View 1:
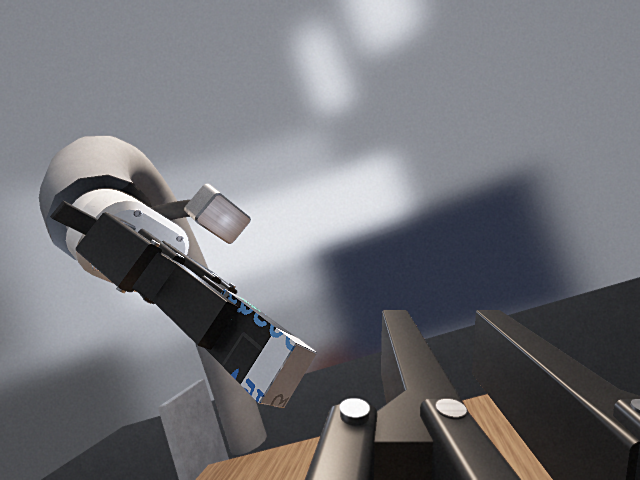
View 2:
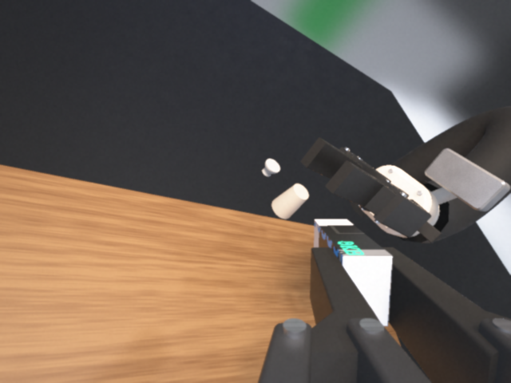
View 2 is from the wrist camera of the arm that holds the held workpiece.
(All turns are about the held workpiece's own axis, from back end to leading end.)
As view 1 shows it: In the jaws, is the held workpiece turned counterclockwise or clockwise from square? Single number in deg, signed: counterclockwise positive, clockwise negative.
0
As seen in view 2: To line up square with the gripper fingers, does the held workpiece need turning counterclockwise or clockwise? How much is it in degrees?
0 deg
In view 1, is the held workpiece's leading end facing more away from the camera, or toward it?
toward
